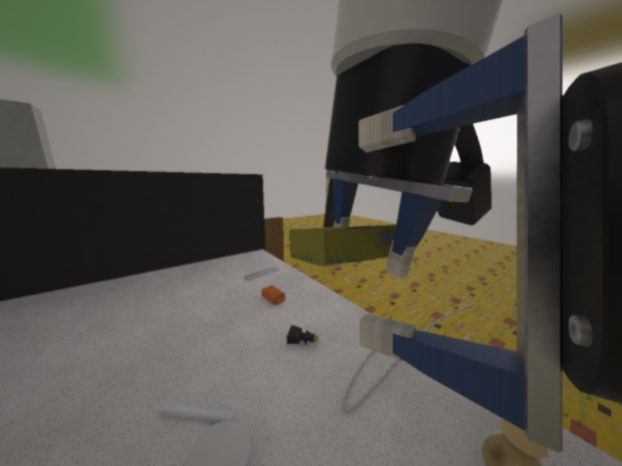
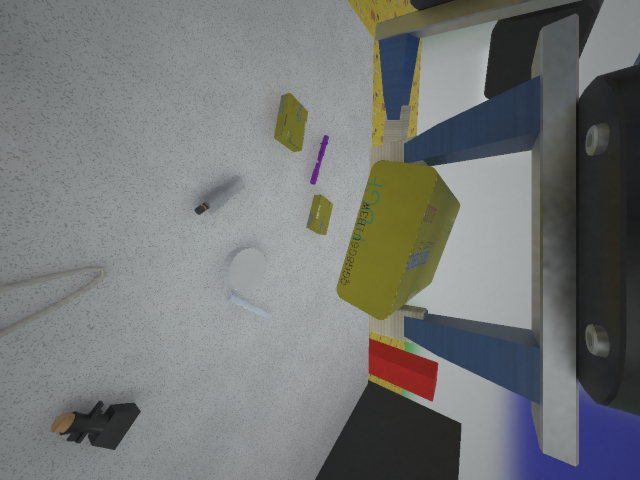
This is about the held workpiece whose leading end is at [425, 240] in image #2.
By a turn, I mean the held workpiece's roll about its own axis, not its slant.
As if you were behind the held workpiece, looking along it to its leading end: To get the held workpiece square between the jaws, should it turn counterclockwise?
yes

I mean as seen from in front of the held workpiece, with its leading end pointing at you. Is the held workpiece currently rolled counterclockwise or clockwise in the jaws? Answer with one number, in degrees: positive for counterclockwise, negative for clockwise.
18

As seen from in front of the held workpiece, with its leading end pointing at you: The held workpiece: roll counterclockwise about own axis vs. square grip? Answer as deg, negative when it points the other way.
18

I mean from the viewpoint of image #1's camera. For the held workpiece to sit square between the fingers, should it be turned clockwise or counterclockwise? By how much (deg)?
clockwise, 18°
